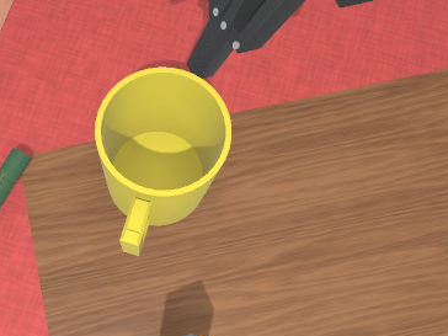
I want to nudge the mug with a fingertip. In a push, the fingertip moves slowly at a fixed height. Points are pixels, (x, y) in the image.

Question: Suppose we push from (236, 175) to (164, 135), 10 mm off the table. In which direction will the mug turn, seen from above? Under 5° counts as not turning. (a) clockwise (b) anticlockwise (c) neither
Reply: b
